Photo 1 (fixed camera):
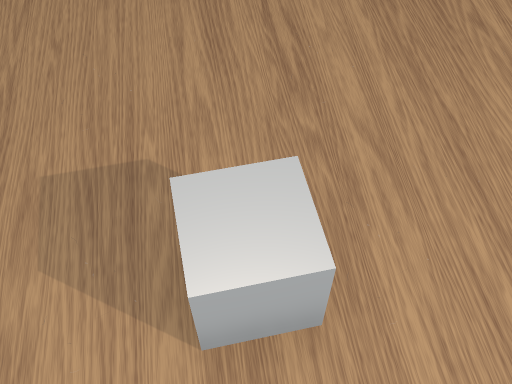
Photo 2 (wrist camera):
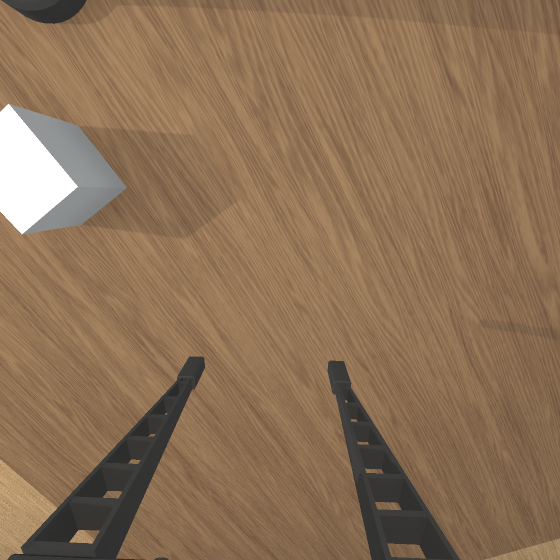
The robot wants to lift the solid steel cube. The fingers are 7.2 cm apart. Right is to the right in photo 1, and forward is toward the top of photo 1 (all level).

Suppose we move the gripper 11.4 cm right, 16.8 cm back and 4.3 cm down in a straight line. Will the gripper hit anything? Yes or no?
No
